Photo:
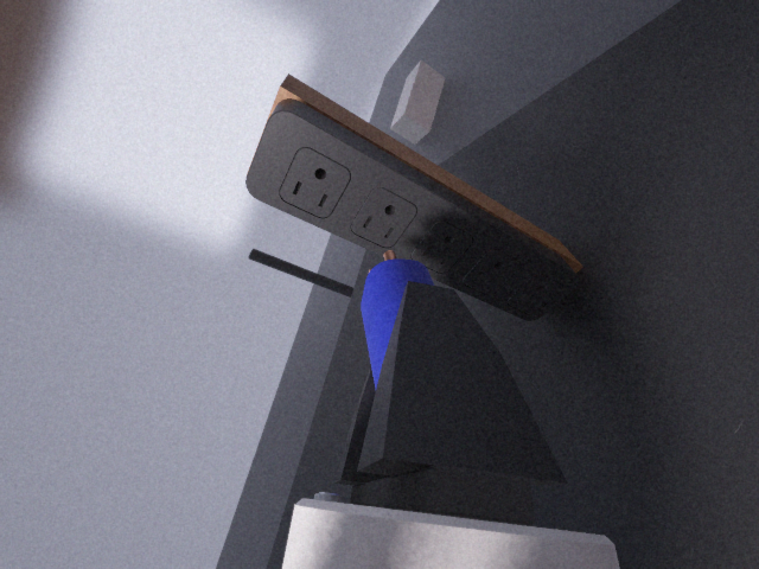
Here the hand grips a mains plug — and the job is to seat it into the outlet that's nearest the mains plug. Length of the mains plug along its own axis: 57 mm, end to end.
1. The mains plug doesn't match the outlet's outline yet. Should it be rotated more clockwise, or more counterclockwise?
It should be rotated more clockwise.
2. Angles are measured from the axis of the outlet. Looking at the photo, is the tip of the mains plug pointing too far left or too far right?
It's pointing too far left.
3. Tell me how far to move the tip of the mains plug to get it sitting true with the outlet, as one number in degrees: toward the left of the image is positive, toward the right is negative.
-4°
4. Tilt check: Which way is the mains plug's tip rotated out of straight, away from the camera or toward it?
The tip is rotated 3° toward the camera.
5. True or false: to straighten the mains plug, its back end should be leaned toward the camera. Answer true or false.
true
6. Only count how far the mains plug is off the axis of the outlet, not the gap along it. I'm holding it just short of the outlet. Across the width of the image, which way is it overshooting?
To the left.
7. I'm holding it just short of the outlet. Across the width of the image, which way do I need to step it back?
To the right.
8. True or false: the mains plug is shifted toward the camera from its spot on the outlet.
False
